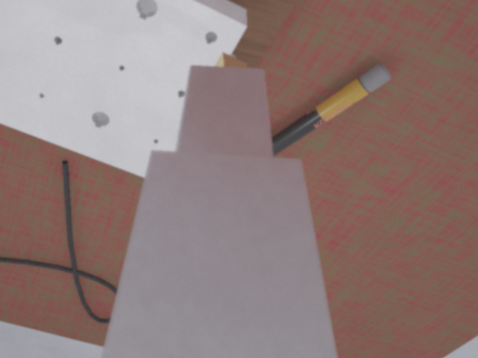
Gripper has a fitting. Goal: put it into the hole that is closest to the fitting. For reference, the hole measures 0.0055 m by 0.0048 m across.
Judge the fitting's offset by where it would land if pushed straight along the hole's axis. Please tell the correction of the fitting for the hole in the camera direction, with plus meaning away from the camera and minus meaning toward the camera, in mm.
-3 mm

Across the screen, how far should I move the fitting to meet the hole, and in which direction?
8 mm to the left
